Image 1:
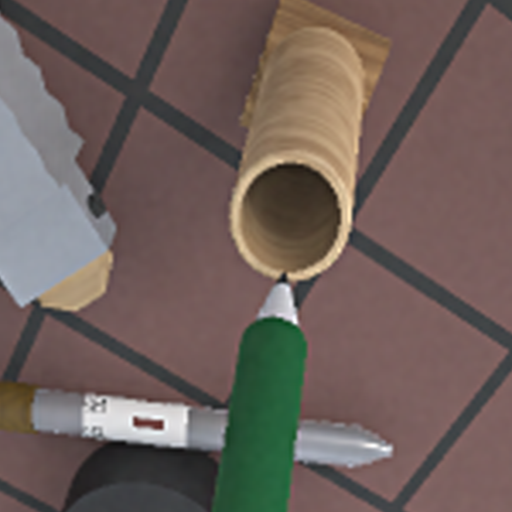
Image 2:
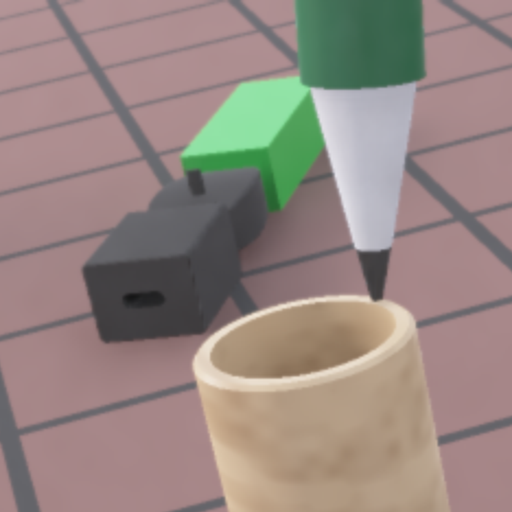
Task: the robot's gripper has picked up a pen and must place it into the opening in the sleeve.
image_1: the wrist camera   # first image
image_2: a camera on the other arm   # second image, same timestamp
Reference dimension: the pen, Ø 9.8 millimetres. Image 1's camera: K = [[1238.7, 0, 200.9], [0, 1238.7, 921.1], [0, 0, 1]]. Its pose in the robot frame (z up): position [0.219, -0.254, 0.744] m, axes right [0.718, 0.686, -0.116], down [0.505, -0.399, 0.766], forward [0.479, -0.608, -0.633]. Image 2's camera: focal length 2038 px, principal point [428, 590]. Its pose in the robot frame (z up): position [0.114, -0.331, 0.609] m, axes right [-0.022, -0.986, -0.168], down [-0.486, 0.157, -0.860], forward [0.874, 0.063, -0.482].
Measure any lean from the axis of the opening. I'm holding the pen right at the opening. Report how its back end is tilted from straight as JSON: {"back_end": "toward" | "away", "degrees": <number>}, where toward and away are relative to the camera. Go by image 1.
{"back_end": "away", "degrees": 9.2}
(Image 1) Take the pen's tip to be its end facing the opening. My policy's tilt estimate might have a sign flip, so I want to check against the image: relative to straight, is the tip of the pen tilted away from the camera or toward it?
The tip is tilted toward the camera.
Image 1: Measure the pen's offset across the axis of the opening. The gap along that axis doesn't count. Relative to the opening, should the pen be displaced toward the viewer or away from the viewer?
Toward the viewer
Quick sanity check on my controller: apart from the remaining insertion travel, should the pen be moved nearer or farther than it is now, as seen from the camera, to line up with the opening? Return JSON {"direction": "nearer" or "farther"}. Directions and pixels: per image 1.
{"direction": "nearer"}
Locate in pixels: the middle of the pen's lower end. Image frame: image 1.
[283, 275]
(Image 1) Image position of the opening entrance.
[289, 219]
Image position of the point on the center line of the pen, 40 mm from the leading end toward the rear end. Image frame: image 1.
[258, 452]
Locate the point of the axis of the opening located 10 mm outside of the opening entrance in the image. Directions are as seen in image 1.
[284, 248]
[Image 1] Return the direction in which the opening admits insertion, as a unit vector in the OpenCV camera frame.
[0.12, -0.77, 0.63]
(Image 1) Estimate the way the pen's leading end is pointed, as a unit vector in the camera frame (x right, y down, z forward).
[0.12, -0.86, 0.50]
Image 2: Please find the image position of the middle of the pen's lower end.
[376, 299]
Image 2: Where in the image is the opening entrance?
[302, 338]
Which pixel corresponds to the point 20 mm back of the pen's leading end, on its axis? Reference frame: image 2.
[361, 45]
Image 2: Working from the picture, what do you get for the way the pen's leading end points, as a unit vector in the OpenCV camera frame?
[0.05, 0.92, 0.39]
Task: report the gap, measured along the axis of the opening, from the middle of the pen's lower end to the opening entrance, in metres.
0.0002 m
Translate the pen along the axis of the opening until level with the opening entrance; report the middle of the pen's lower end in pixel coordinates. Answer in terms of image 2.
[377, 302]
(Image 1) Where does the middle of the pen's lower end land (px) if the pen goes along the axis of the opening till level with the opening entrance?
[284, 274]
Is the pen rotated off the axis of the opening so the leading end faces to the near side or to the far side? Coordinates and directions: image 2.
near side
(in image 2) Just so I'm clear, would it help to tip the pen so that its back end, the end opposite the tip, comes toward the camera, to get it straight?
Yes
